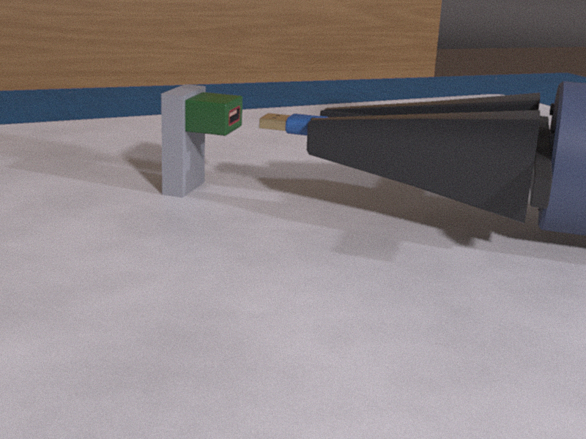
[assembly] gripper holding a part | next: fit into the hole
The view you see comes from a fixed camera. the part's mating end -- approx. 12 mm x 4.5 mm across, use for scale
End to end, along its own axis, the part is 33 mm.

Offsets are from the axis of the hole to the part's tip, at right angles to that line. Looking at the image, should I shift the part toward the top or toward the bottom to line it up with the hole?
Shift it toward the top of the image.
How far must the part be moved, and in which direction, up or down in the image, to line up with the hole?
0.7 mm up
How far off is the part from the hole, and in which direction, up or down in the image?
0.7 mm down
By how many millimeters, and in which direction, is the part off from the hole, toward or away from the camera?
2.4 mm toward the camera
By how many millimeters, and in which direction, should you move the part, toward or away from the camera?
2.4 mm away from the camera
